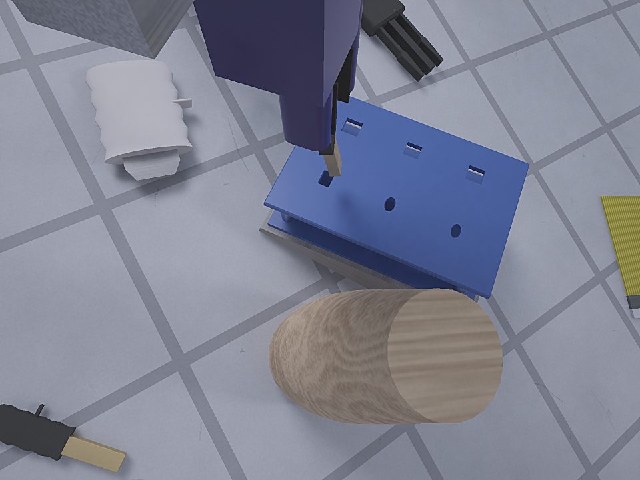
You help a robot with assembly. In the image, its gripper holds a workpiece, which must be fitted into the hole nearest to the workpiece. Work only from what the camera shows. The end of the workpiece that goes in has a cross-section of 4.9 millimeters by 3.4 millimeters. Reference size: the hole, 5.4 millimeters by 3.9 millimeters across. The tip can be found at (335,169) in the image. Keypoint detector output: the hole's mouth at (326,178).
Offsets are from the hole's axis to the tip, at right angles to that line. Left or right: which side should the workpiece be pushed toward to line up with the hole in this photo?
left

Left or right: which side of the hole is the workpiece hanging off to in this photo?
right

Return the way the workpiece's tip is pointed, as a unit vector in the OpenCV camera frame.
[0.17, 0.32, 0.93]

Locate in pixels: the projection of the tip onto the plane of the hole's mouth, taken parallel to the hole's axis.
(333,185)

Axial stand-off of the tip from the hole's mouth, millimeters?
9.8 mm

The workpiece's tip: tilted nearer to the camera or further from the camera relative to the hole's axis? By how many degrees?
Further, 4 degrees

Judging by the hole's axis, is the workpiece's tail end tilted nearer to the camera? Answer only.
Yes

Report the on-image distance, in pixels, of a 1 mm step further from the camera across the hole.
2.7

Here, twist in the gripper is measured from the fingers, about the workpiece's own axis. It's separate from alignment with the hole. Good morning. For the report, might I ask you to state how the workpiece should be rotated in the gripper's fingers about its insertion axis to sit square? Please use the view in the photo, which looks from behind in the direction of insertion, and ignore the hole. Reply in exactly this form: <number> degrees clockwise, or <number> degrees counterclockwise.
15 degrees clockwise

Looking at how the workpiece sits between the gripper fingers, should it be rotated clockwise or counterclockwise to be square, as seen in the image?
Clockwise

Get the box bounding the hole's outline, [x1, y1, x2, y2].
[317, 169, 335, 187]

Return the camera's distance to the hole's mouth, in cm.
14.1 cm

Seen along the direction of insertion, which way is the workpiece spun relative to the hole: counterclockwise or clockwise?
It's spun counterclockwise.

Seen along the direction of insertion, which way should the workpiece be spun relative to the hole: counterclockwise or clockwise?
It should be spun clockwise.

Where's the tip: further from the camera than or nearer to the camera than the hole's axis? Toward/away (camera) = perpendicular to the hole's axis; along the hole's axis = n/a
Nearer

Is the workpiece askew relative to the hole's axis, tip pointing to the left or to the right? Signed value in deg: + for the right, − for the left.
12

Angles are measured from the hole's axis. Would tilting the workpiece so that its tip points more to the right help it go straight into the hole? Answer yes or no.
no

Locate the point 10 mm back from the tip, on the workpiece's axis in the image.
(330,152)

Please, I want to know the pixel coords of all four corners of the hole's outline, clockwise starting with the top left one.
(324,169), (335,174), (328,187), (317,183)
